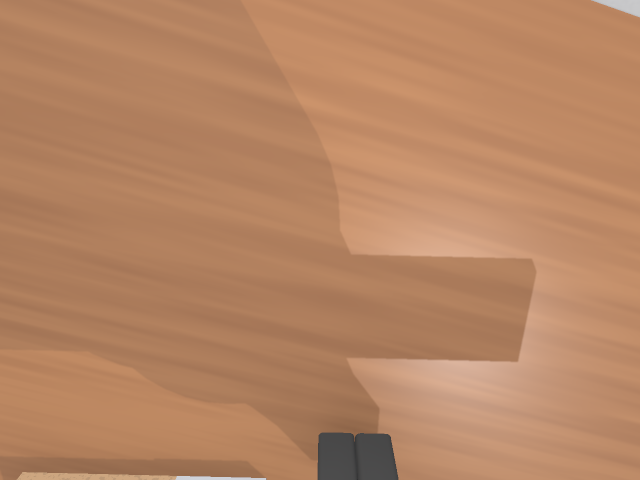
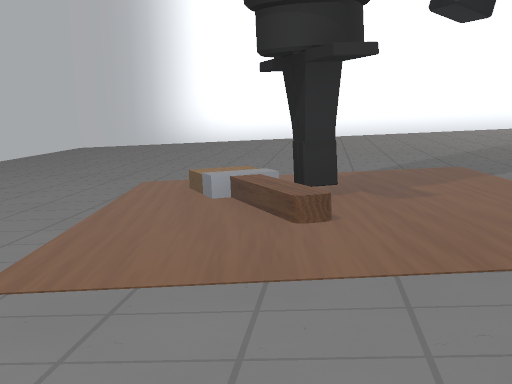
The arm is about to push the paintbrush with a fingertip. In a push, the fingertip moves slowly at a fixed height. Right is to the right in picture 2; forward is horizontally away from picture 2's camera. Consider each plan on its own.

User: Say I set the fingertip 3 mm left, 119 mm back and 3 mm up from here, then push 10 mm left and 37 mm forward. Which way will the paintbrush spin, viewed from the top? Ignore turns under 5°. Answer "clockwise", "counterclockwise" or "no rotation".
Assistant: no rotation

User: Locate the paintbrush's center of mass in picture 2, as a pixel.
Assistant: [248, 186]

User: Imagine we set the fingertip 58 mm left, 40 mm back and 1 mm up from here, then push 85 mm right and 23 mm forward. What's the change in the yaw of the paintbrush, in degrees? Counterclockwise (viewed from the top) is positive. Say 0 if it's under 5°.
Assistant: 42

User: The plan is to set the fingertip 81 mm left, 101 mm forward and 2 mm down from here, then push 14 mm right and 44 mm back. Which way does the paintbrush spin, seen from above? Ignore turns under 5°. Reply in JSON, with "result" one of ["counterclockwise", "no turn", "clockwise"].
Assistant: {"result": "no turn"}

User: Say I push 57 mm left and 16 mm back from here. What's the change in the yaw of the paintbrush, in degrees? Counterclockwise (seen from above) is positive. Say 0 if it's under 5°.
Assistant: -29

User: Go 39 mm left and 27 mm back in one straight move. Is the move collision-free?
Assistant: No

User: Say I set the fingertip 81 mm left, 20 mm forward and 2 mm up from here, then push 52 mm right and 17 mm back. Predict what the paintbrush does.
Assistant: It slides along with almost no turn.

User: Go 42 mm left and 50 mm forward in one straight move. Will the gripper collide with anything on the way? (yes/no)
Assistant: yes
